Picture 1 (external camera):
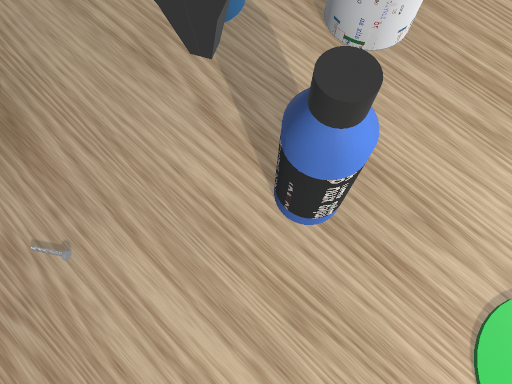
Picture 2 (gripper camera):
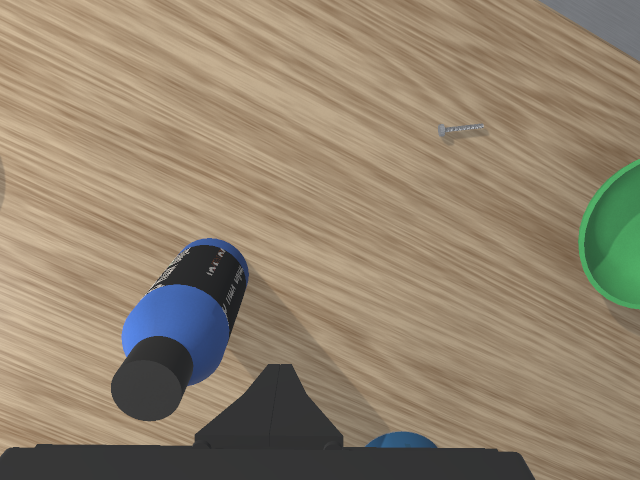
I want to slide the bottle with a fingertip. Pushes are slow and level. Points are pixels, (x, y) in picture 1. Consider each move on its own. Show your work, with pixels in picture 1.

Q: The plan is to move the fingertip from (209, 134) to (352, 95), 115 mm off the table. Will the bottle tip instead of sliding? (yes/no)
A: Center of mass: (319, 157)
The push is 115 mm up, and the edge of the base is 24 mm past the center of mass.
Tipping takes table friction over about 0.2, and most tables have more.
Answer: yes

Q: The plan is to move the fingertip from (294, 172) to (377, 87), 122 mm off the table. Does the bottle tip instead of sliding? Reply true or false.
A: Center of mass: (319, 157)
The push is 122 mm up, and the edge of the base is 24 mm past the center of mass.
Tipping takes table friction over about 0.2, and most tables have more.
Answer: true
